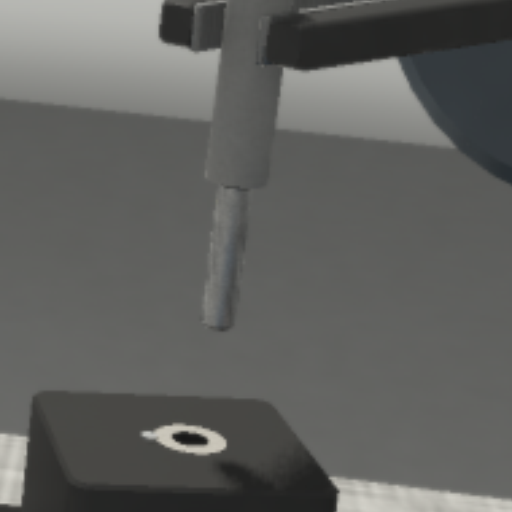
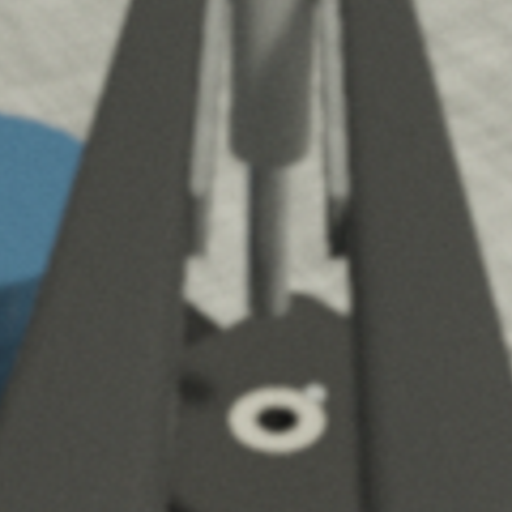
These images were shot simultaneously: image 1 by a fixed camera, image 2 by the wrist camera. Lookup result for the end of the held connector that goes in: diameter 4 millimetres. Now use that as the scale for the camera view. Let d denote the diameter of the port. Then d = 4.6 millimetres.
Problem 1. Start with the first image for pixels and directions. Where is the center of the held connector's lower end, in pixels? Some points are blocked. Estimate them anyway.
(217, 326)
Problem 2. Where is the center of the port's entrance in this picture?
(190, 439)
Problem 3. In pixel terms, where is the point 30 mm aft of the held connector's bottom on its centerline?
(249, 79)
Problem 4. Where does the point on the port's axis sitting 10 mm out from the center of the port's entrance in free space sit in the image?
(200, 361)
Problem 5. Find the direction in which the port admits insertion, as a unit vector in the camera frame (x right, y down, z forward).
[-0.08, 0.97, 0.24]
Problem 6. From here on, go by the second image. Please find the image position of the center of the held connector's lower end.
(266, 309)
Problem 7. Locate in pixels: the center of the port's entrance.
(277, 419)
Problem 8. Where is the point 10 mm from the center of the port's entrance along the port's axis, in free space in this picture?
(279, 341)
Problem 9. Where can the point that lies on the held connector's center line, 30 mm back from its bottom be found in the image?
(271, 24)
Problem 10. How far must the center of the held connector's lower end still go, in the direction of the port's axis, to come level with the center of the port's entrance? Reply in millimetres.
14.5 mm
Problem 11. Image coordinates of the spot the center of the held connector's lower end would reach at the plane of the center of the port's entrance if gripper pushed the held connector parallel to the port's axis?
(263, 425)
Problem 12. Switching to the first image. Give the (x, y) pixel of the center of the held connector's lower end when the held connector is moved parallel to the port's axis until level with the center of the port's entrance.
(202, 440)
